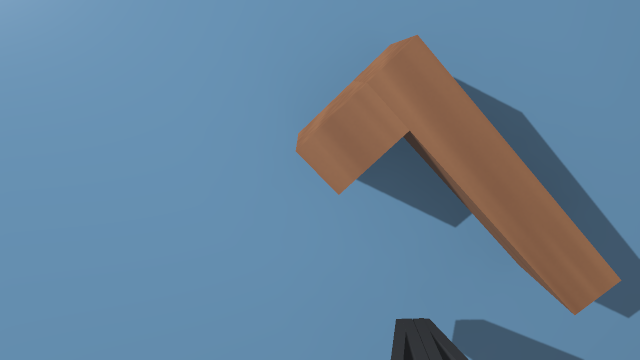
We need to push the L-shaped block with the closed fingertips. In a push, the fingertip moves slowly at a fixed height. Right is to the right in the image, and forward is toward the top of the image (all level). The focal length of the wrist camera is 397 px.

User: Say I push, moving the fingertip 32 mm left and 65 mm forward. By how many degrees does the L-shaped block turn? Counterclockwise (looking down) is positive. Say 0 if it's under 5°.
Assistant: -26
